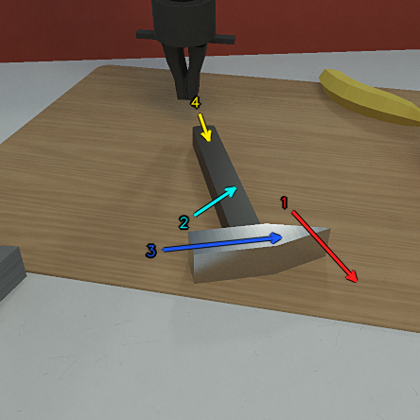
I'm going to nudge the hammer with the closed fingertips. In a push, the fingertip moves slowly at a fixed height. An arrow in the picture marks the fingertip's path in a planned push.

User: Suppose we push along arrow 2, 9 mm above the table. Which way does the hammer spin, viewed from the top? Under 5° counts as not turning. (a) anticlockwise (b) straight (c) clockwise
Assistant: c
